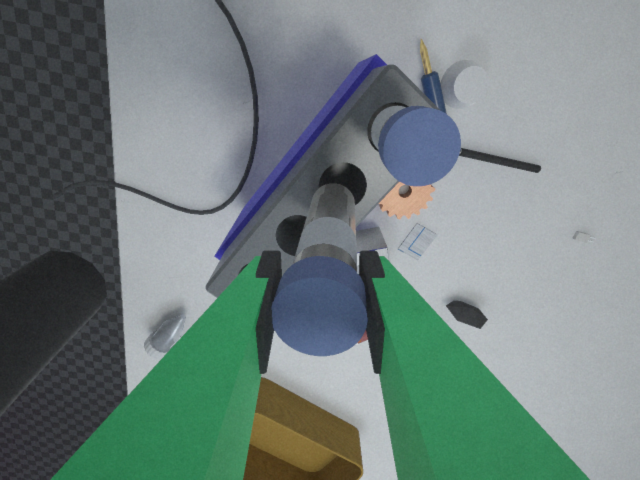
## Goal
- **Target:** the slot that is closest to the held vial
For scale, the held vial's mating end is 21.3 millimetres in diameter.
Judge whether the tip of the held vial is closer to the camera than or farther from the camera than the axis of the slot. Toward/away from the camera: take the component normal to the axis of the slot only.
farther

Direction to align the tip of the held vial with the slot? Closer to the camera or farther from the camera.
closer
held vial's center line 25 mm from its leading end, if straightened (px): (335, 221)
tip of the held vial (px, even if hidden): (333, 203)
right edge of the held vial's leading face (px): (352, 200)

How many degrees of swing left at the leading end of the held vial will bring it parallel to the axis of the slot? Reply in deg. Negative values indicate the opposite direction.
4

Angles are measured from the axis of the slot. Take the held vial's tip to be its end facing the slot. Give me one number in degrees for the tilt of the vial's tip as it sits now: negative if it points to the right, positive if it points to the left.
-4°
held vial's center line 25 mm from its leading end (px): (330, 222)
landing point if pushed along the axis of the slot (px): (333, 202)
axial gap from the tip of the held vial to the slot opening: 2.4 mm
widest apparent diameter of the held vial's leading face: 39 px
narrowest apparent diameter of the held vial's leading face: 36 px
